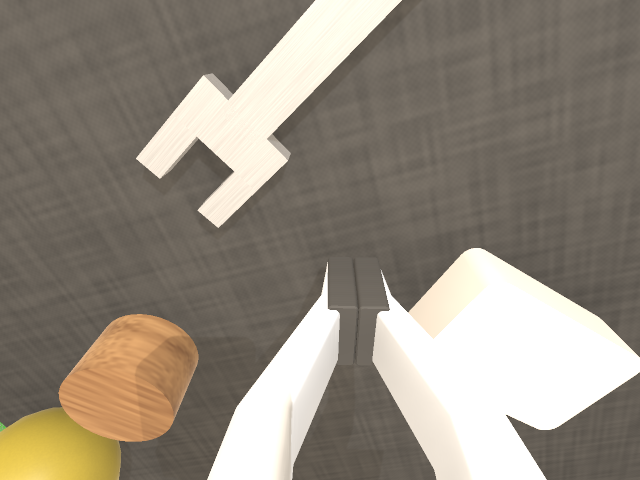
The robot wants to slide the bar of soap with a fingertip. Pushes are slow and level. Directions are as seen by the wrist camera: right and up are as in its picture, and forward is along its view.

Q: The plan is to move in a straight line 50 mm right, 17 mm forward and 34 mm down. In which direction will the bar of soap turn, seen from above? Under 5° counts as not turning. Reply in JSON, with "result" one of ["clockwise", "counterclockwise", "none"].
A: {"result": "counterclockwise"}

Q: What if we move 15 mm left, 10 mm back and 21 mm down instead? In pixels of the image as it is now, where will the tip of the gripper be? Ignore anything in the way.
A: [313, 346]
